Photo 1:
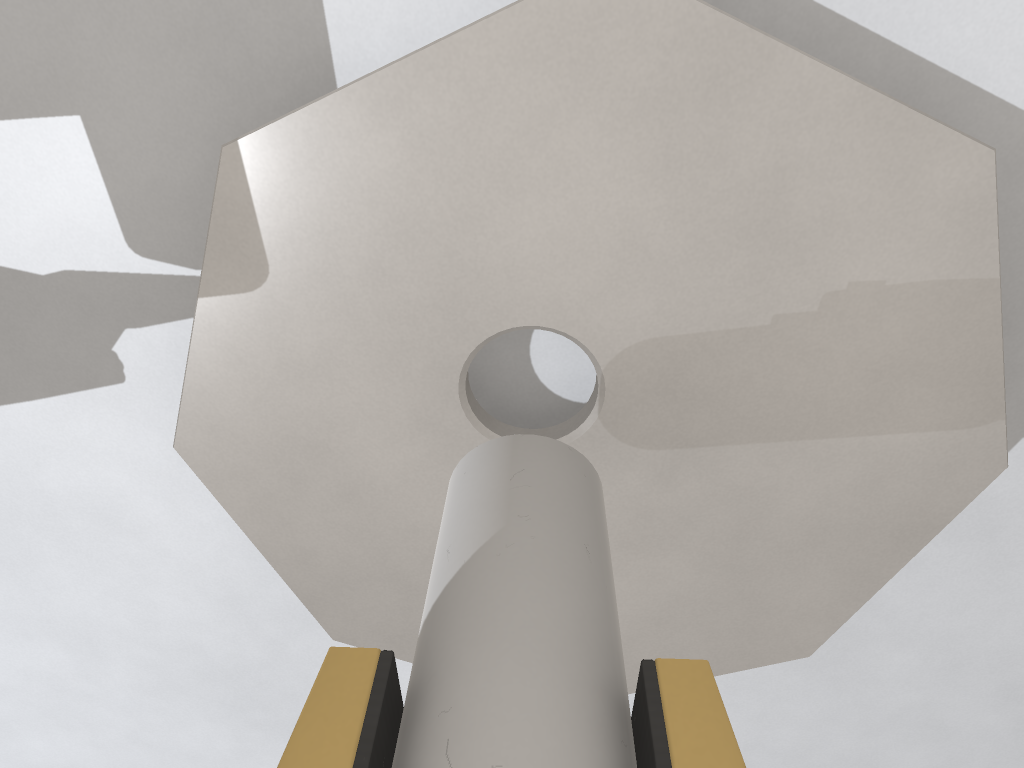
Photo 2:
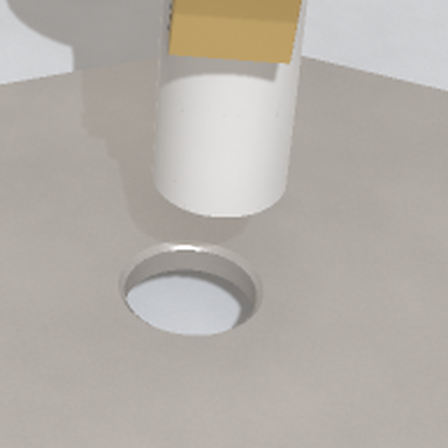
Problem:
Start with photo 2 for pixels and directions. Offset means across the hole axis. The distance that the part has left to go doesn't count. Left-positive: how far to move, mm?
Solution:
4.1 mm

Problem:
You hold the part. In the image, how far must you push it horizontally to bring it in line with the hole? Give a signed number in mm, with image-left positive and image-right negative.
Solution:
+4.1 mm
